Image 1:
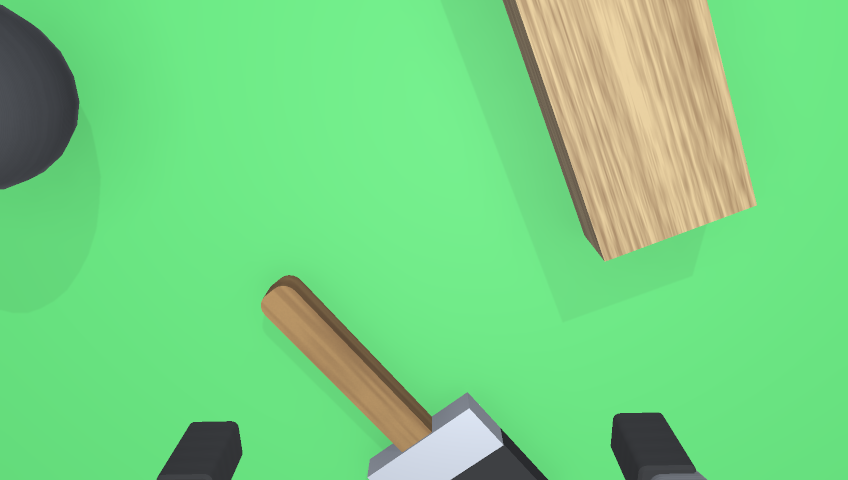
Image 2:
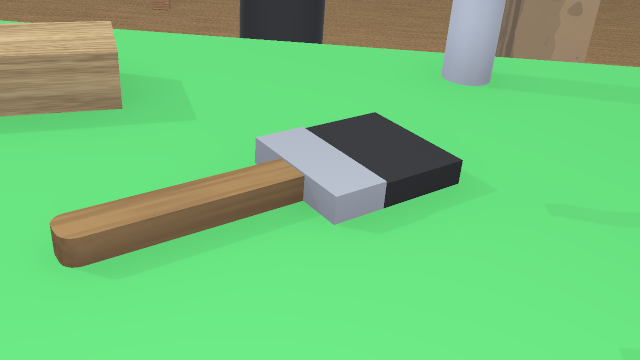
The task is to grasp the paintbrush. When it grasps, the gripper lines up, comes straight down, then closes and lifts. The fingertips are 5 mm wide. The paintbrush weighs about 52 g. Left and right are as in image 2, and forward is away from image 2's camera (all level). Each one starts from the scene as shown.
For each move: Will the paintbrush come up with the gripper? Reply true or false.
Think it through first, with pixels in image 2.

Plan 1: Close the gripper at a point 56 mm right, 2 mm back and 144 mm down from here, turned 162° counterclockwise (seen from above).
Open fingertips: (125, 196) and (210, 132)
Their height above the table: 6 mm
Way in: clear.
Between the pads: nothing. They close 11 mm to the side of it.
Answer: false

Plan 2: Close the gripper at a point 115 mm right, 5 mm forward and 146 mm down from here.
Open fingertips: (301, 204) and (310, 133)
Their height above the table: 4 mm
Way in: clear.
The fingers overlap it by 9 mm from their tips.
Width at the pads: 56 mm
Once gripped, the pads press on it about 30° from head-on.
Weight: about 52 g
Center of mass: (305, 175), 11 mm horizontally from the middle of where it's gripped
The pads can hold that.
Answer: true
